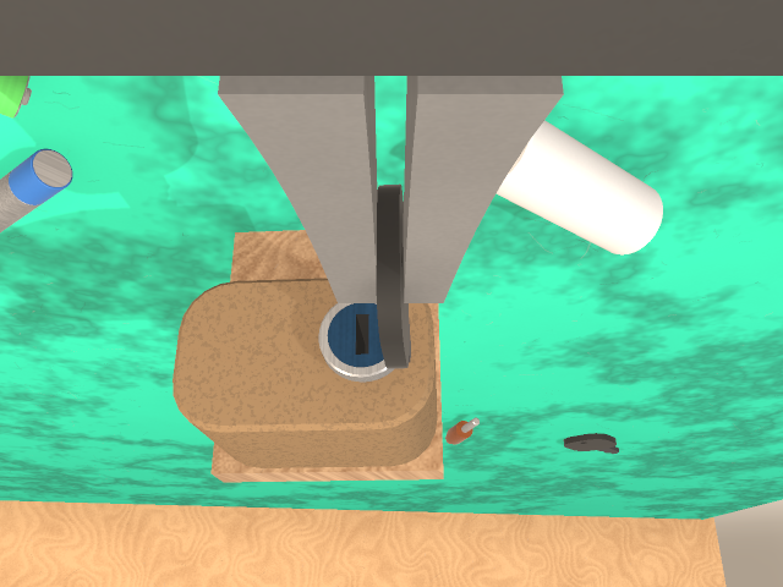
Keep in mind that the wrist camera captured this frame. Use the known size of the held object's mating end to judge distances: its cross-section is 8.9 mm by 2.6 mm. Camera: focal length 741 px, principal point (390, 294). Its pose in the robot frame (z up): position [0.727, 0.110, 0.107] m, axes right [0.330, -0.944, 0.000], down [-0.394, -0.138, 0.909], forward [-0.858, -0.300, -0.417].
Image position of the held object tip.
(404, 347)
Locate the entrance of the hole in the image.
(362, 334)
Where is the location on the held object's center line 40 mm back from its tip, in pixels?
(391, 259)
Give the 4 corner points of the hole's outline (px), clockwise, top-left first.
(356, 314), (369, 314), (368, 354), (355, 354)
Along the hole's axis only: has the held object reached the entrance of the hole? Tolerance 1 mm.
yes
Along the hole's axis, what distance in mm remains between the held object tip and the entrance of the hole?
0 mm
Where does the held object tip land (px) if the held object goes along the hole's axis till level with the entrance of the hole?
(404, 347)
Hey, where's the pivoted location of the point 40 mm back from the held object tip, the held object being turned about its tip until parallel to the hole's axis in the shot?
(391, 259)
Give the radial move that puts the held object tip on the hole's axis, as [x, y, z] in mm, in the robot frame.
[-3.6, 8.2, -3.3]
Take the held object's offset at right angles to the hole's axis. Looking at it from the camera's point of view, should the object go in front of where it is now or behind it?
behind
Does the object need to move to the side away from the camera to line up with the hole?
Yes
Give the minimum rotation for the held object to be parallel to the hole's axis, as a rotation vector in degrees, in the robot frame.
[0, 0, 0]
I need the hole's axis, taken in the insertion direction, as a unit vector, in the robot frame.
[-0.92, -0.40, 0.00]
